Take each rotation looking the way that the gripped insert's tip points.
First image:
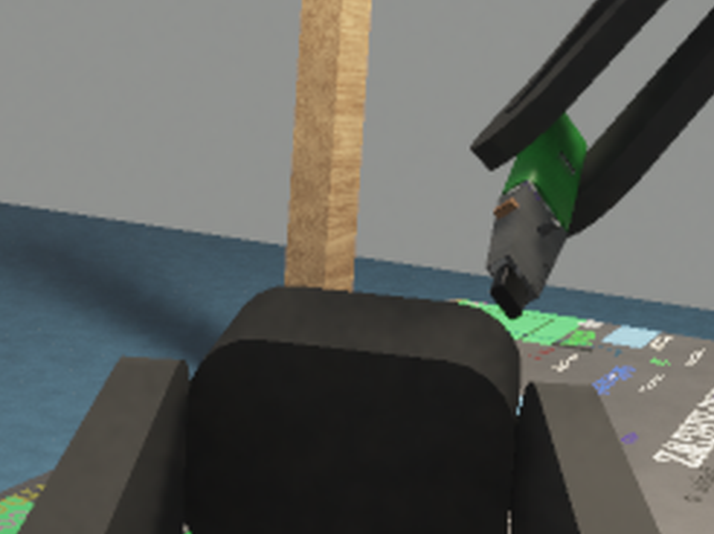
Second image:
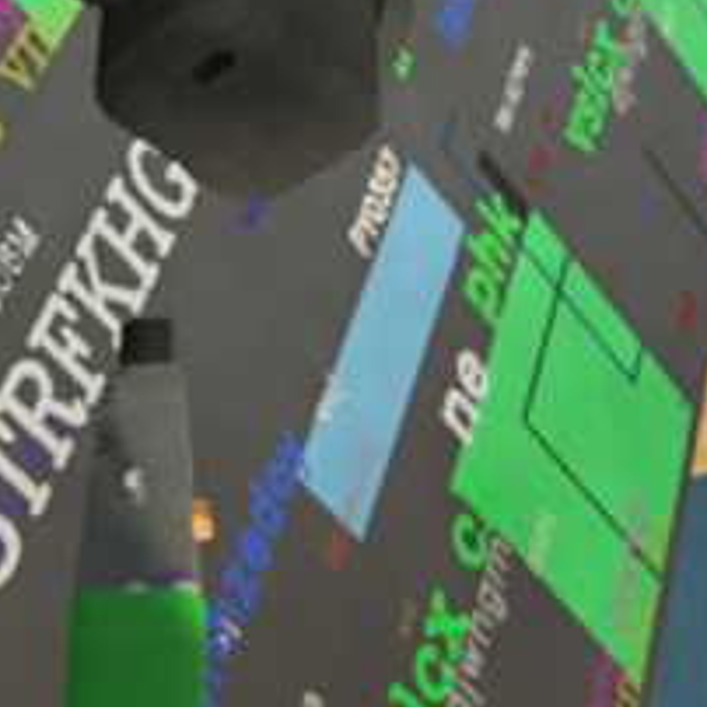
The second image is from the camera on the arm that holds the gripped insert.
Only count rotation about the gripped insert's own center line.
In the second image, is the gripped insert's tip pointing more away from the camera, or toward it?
Away
